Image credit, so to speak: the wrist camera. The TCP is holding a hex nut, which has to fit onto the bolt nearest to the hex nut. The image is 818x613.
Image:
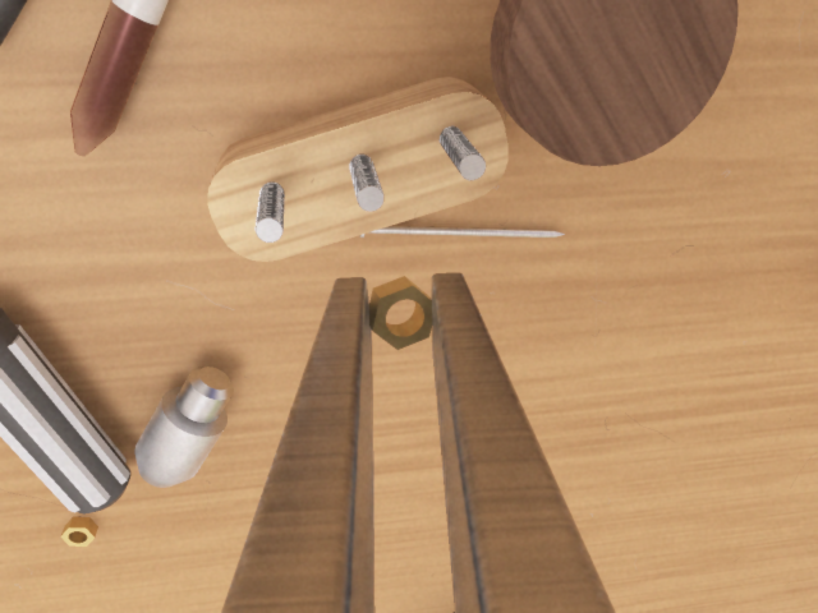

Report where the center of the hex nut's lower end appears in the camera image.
[396, 306]
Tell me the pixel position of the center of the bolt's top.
[370, 199]
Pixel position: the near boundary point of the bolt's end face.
[367, 186]
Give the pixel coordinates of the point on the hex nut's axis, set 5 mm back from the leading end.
[405, 318]
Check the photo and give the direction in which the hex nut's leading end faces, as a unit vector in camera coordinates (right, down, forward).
[-0.27, -0.35, 0.90]
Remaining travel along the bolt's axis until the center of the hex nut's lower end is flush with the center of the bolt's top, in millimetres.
37.7 mm
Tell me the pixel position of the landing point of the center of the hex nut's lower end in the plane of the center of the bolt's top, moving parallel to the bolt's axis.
[372, 217]
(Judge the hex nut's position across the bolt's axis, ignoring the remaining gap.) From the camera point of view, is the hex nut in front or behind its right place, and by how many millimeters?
Behind, 4.1 mm
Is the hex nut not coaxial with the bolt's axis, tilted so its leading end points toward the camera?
no
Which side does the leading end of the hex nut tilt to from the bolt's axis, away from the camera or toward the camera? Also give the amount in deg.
away, 8°
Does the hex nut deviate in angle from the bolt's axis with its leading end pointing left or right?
left
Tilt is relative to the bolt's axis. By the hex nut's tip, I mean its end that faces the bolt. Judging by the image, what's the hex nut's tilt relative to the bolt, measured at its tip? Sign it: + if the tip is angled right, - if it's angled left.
-9°
